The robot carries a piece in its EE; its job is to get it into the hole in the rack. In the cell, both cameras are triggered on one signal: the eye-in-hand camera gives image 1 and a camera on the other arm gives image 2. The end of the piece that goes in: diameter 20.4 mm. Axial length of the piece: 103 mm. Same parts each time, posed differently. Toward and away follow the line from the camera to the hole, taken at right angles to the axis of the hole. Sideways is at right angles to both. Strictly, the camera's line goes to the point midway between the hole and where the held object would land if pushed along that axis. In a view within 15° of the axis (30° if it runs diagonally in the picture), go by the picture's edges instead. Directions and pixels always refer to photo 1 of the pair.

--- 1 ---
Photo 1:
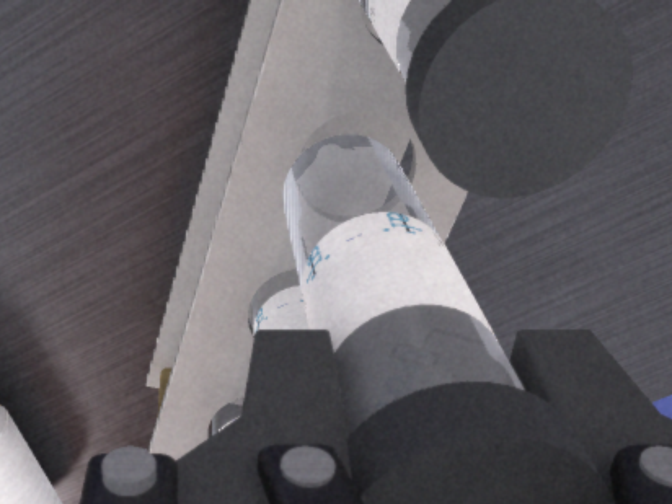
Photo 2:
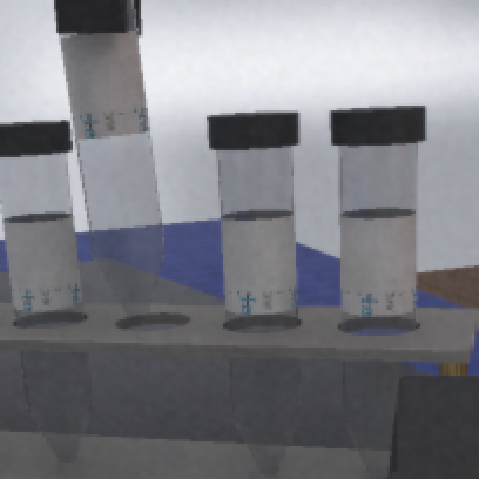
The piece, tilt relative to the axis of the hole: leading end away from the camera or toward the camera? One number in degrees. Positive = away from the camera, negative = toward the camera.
+3
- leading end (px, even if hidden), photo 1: (330, 157)
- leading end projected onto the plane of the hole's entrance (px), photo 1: (328, 152)

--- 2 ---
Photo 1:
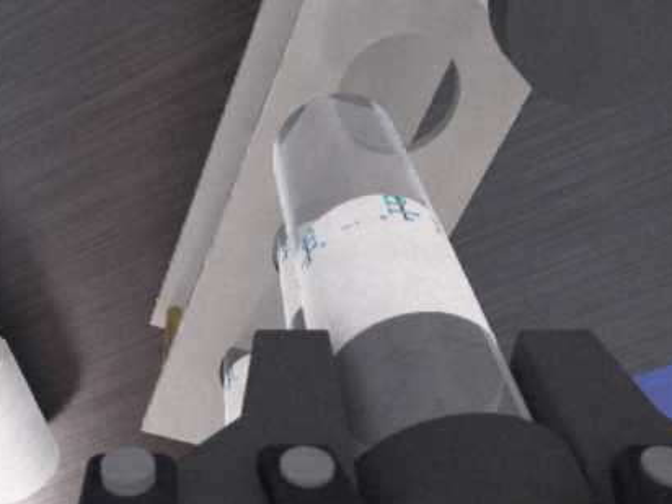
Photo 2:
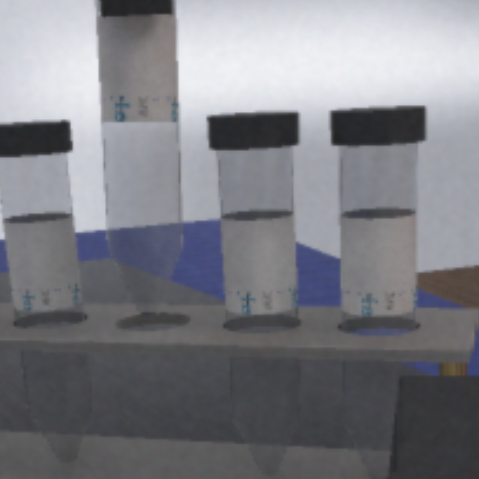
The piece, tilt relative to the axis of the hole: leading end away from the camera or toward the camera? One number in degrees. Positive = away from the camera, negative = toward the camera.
-3
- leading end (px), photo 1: (319, 107)
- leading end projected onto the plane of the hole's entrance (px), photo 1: (316, 95)

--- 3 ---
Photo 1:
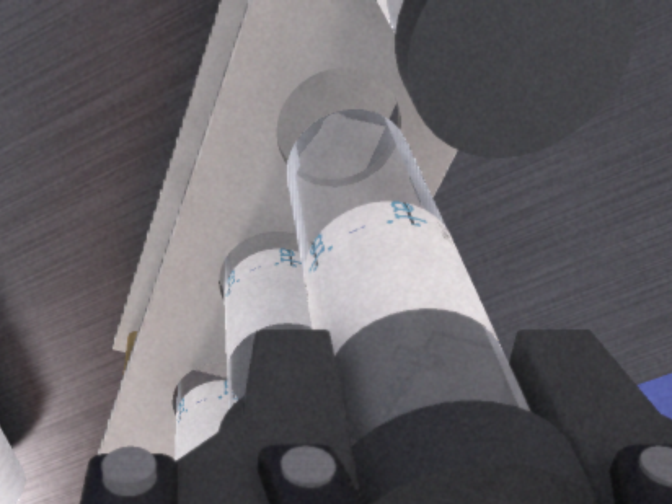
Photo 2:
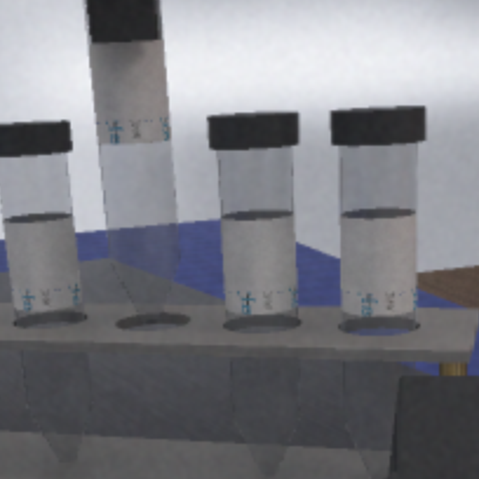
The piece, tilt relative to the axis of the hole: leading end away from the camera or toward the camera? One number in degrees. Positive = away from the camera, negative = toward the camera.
0
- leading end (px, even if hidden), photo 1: (335, 127)
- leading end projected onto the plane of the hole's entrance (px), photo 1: (335, 126)

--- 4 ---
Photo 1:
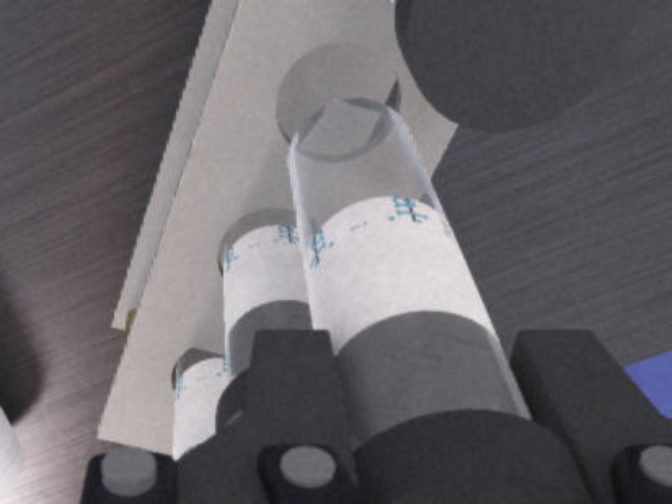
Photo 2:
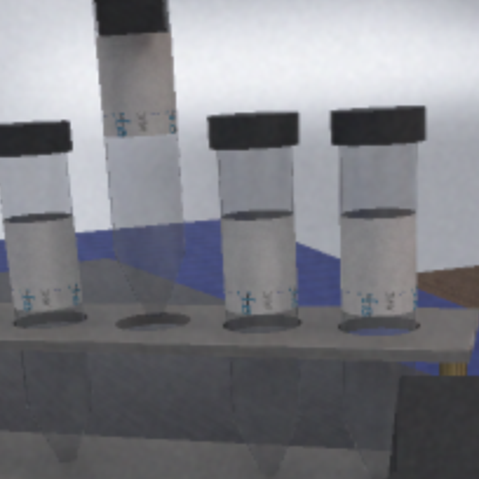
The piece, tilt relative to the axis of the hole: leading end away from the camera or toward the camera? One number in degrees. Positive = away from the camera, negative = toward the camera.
0
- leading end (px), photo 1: (337, 113)
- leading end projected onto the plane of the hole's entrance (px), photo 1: (336, 109)

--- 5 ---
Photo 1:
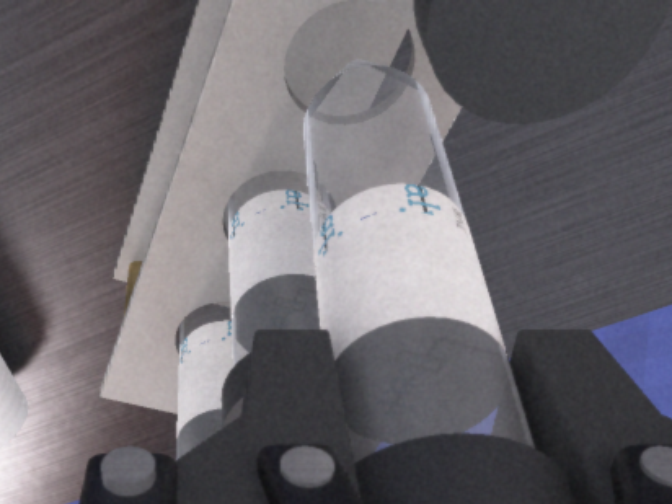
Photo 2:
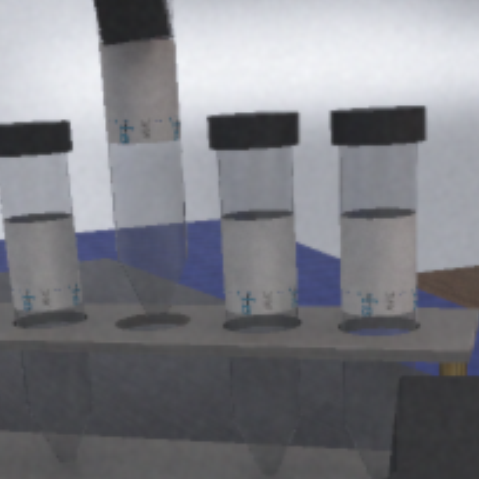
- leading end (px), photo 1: (357, 73)
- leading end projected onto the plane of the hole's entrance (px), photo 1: (356, 72)

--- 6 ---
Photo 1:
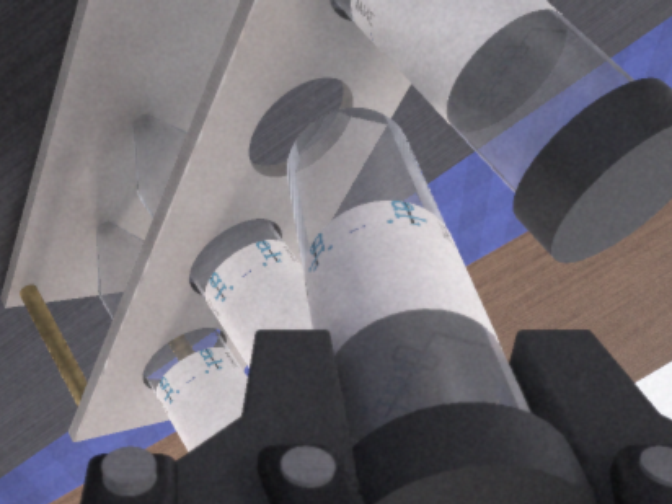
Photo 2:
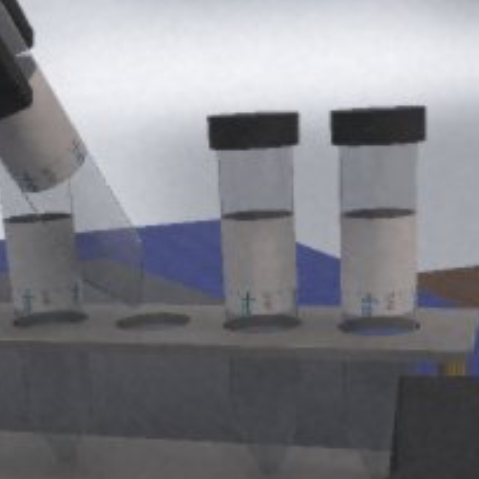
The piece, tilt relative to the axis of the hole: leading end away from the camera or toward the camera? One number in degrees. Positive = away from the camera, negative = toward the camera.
+34
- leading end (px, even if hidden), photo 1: (335, 125)
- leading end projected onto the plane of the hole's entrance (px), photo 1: (319, 106)
